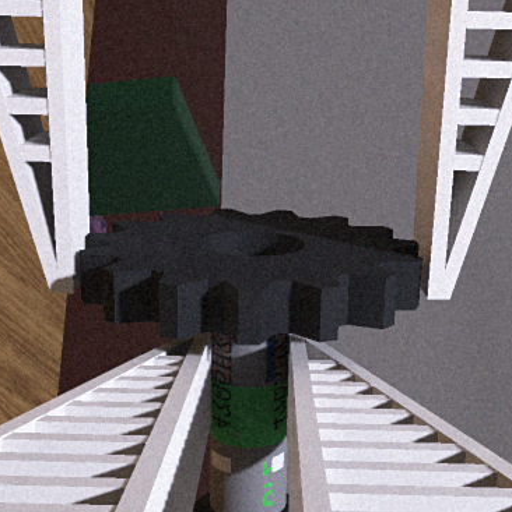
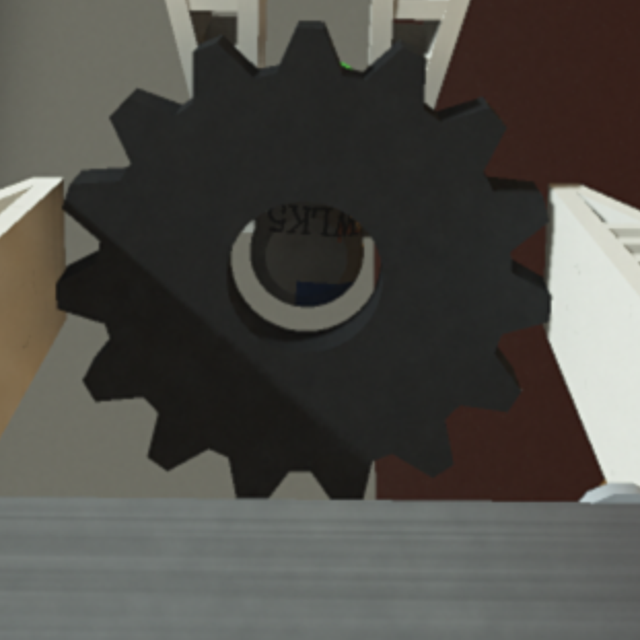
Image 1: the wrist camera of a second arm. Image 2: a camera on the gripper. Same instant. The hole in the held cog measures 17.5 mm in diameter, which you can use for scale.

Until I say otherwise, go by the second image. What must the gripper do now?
It's lined up and straight, so guide it straight on.
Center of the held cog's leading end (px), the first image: [251, 289]
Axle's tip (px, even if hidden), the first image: [251, 294]
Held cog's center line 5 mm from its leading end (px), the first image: [252, 260]
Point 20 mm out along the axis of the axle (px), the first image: [253, 176]
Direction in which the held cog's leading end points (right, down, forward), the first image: [-0.03, 0.95, 0.31]
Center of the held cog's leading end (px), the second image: [306, 259]
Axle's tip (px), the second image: [306, 257]
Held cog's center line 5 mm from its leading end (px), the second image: [305, 270]
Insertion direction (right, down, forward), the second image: [0.00, -0.20, 0.98]
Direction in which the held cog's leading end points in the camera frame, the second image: [0.00, -0.20, 0.98]
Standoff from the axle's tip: 1.0 mm
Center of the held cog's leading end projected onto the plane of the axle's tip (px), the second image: [306, 257]
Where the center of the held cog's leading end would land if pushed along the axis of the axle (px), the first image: [251, 294]
